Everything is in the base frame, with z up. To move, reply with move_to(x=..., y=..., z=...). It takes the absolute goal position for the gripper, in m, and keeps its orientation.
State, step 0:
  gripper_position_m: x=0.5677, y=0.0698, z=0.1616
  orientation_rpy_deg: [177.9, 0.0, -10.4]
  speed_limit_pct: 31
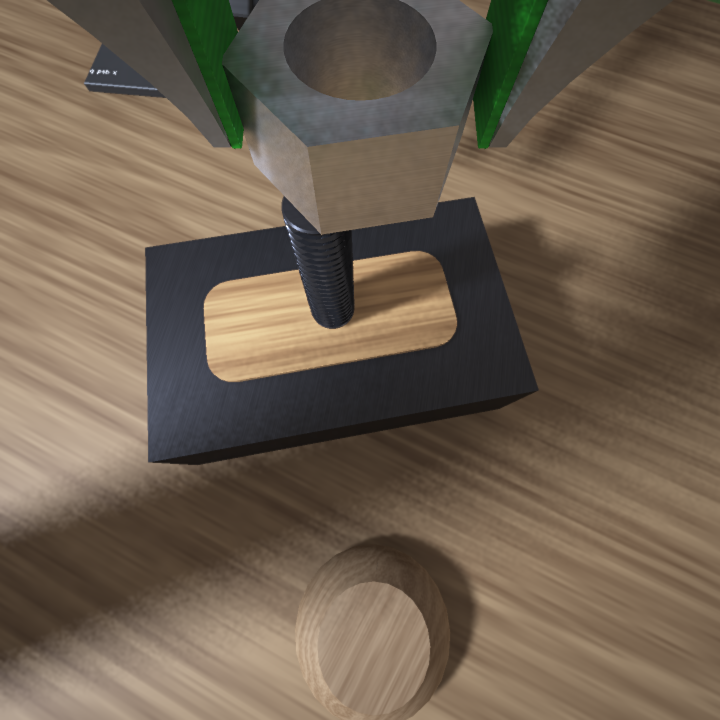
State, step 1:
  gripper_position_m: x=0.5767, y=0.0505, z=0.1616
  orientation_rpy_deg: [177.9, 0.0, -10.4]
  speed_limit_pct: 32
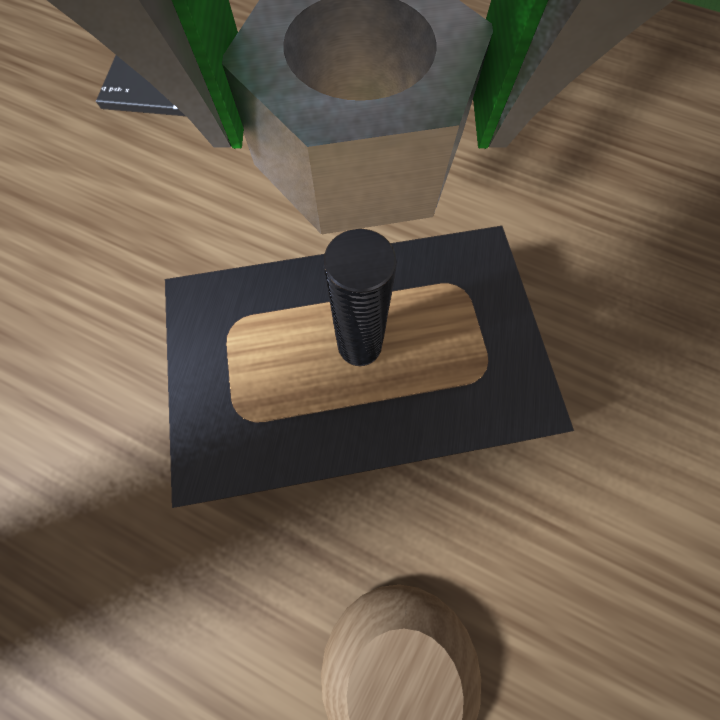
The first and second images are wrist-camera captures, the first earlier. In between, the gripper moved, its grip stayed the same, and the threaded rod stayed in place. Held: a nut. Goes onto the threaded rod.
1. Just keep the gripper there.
move_to(x=0.5767, y=0.0505, z=0.1616)
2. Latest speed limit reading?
32%
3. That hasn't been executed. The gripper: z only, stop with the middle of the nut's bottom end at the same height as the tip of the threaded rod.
move_to(x=0.5767, y=0.0505, z=0.1277)
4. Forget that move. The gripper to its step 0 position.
move_to(x=0.5677, y=0.0698, z=0.1616)
